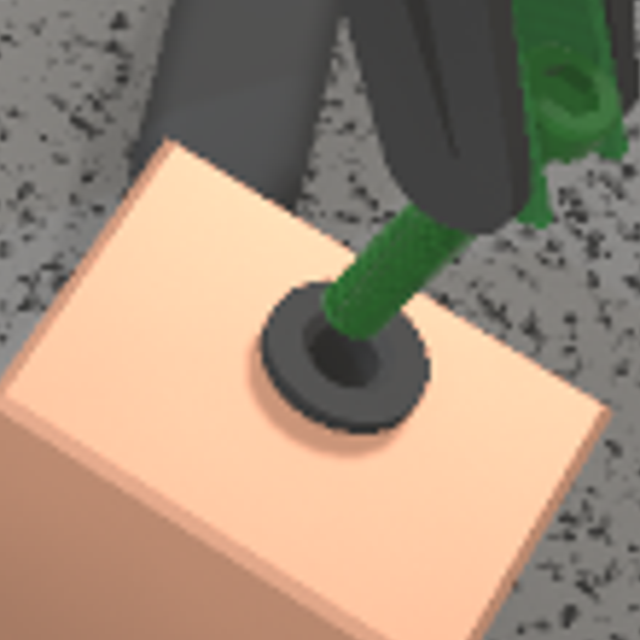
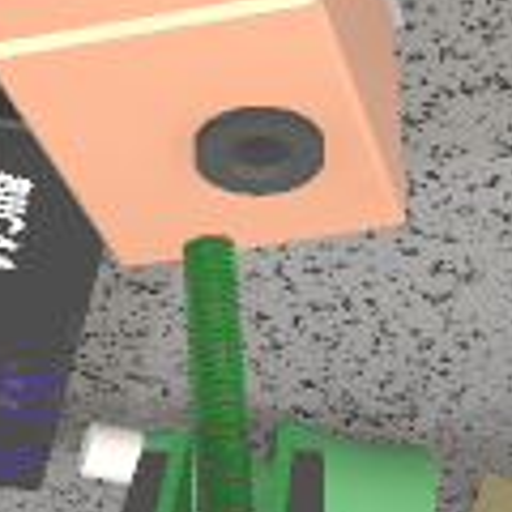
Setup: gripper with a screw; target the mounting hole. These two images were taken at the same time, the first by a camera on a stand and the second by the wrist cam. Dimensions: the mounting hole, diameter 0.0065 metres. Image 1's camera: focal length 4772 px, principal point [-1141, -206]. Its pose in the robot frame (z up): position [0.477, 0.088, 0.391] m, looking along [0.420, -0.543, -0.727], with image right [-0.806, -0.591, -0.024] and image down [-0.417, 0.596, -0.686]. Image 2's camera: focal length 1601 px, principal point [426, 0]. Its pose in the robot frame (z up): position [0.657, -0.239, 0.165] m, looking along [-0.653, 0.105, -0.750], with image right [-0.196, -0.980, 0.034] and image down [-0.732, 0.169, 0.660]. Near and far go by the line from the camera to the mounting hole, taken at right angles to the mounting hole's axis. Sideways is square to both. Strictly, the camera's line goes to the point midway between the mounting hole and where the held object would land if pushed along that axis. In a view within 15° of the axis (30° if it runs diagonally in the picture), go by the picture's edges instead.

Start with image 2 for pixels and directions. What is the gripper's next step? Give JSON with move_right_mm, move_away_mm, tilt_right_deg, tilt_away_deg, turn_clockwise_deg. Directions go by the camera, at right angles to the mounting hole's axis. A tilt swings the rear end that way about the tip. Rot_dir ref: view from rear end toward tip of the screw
{"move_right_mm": 5.4, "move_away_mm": 0.1, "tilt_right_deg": -5, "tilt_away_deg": -7, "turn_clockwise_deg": 0}
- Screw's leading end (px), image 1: [351, 311]
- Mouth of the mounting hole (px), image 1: [348, 350]
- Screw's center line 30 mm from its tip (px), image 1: [523, 137]
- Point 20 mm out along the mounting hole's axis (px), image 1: [426, 229]
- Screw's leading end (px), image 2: [209, 244]
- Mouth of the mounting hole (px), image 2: [259, 159]
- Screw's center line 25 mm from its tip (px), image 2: [222, 471]
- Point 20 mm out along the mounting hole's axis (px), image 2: [258, 314]
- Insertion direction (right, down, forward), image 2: [-0.06, -0.76, 0.64]
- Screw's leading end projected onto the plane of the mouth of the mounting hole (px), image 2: [211, 158]
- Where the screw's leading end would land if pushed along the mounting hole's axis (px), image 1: [308, 378]
